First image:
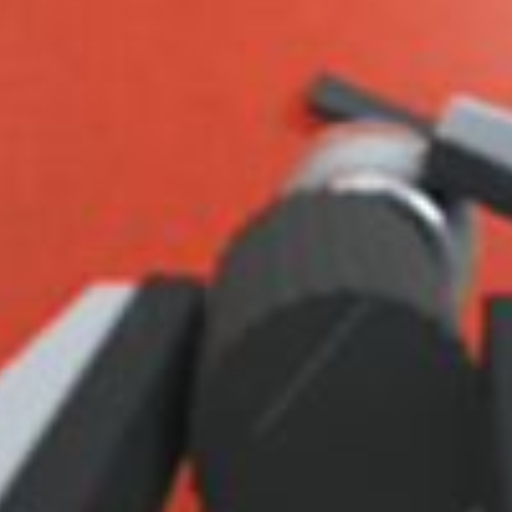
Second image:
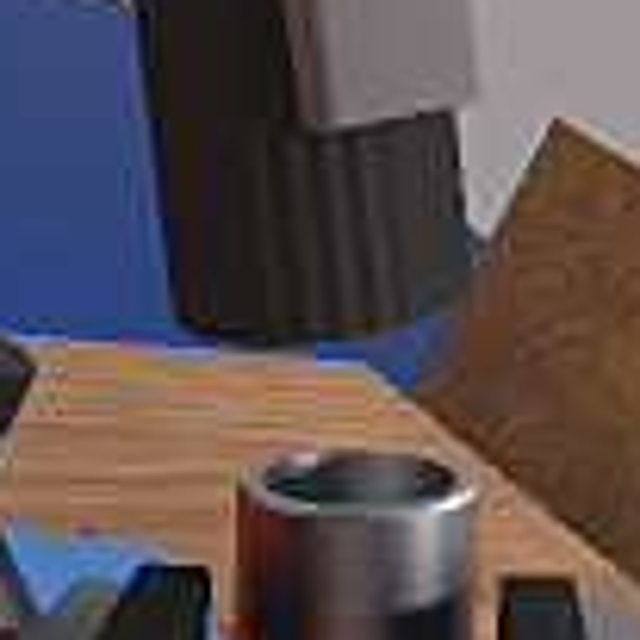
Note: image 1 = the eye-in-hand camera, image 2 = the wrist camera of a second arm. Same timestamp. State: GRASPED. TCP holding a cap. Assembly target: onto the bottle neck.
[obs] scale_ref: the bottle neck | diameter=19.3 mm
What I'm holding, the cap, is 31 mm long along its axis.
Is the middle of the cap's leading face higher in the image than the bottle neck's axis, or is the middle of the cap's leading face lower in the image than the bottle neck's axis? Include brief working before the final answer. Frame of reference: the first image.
Leading end at [323, 304], bottle neck at [373, 270]
Gap along the axis ≈ 13.6 mm
Pushed straight on, it lands at [325, 281]
Its miss has a component of 10.5 px down in the image
Scale that way ≈ 9.07 px/mm
Offset = 10.5 / 9.07 = 1.2 mm
Answer: Lower

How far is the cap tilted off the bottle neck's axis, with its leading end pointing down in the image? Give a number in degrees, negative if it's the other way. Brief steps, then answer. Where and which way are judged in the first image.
Leading end at [323, 304]
30 mm back along its center line: [341, 440]
If it were straight, that would be at [317, 374]
The difference has a component of 67.4 px down in the image
At about 13.27 px/mm, that's 67.4 / 13.27 = 5.1 mm
Its rear end leans asin(5.1 / 30) = 10° that way, so its leading end points up in the image
Answer: -10

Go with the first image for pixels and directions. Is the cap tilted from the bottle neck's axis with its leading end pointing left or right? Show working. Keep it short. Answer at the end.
Leading end at [323, 304]
30 mm back along its center line: [341, 440]
If it were straight, that would be at [317, 374]
The difference has a component of 25.4 px right
At about 12.26 px/mm, that's 25.4 / 12.26 = 2.1 mm
Its rear end leans asin(2.1 / 30) = 4° that way, so its leading end points left
Answer: Left
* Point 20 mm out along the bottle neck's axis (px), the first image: [377, 303]
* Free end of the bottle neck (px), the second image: [358, 477]
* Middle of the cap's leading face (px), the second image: [324, 295]
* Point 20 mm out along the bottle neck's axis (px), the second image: [363, 226]
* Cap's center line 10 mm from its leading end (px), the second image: [310, 178]
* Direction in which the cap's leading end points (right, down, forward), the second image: [0.11, 0.99, 0.10]
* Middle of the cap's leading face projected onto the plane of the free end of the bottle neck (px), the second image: [320, 461]

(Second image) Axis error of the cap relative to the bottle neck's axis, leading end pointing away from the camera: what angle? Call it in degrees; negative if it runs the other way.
7

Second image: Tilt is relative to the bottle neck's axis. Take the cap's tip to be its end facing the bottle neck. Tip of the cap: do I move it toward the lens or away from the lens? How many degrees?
Toward the lens, 7°
